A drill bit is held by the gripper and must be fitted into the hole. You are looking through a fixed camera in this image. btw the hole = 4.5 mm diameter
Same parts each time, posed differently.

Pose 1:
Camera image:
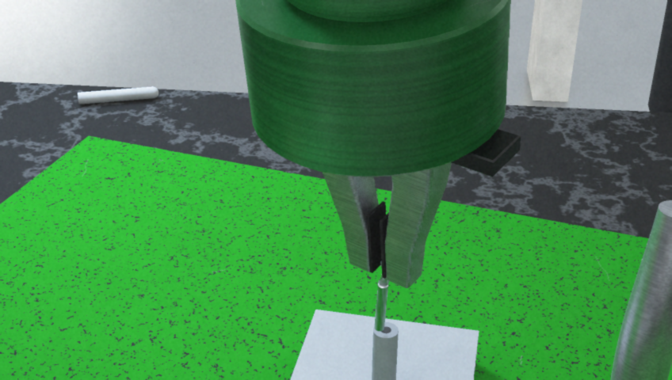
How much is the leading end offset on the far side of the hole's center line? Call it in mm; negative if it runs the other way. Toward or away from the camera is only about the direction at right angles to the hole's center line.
-3.1

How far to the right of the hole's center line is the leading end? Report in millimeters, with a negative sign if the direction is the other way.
-2.6
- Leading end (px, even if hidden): (379, 328)
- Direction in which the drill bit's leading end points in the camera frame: [-0.03, 0.78, 0.63]

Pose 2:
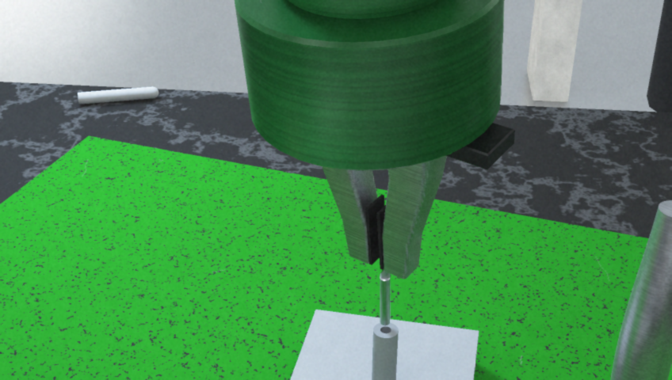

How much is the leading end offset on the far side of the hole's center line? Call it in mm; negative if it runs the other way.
1.5

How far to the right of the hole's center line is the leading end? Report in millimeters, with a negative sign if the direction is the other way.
-0.4
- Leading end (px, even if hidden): (385, 322)
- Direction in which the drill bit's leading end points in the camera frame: [0.03, 0.80, 0.60]

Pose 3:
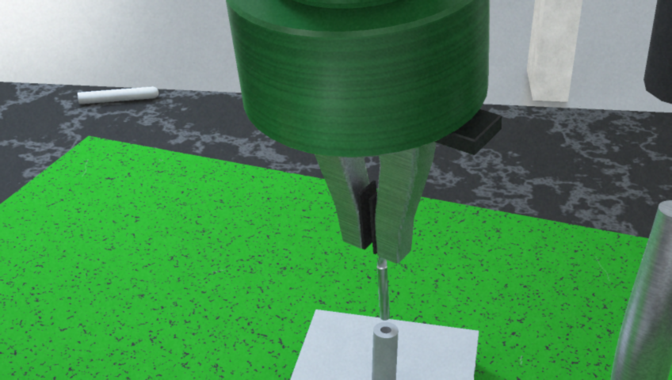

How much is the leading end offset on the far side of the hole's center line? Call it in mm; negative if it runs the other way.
2.8

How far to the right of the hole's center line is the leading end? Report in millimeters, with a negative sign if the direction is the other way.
-0.5
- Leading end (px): (385, 318)
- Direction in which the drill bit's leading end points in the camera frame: [0.07, 0.89, 0.45]
